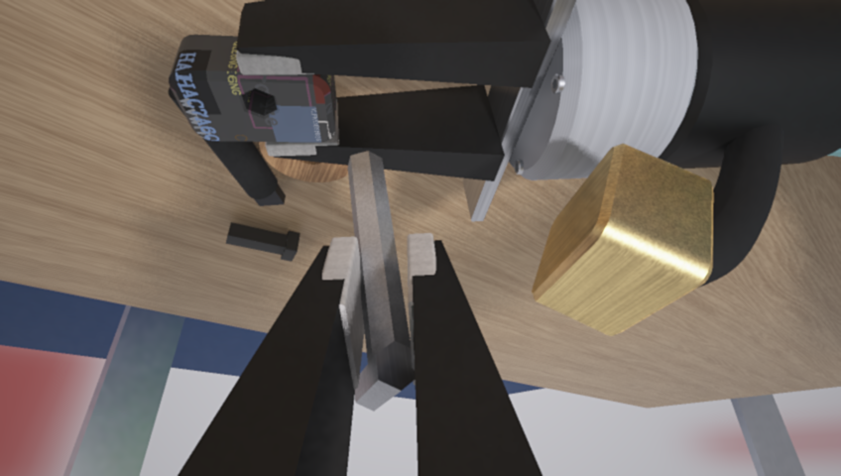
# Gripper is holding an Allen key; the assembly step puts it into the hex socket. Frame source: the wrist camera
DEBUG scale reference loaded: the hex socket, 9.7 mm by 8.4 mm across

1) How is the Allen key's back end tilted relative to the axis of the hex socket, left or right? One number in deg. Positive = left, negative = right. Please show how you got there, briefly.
Leading end at (364, 161)
50 mm back along its center line: (390, 361)
If it were straight, that would be at (364, 364)
The difference has a component of 24.7 px right
At about 5.11 px/mm, that's 24.7 / 5.11 = 4.8 mm
Its back end leans asin(4.8 / 50) = 6° that way, so its leading end points left
Answer: -6
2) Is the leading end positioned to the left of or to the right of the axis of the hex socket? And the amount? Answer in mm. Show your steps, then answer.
Leading end at (364, 161), hex socket at (259, 104)
Gap along the axis ≈ 21.9 mm
Pushed straight in, it lands at (364, 99)
Its miss has a component of 104.4 px right
Scale that way ≈ 3.79 px/mm
Offset = 104.4 / 3.79 = 27.5 mm
Answer: 27.5 mm right
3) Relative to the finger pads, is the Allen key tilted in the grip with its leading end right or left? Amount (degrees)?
7° left
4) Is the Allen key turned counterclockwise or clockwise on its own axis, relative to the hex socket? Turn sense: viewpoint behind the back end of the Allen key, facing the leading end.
Clockwise
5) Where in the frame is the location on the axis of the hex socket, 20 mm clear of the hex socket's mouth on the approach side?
(249, 160)
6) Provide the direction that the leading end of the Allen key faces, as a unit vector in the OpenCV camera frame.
[-0.16, -0.87, 0.47]
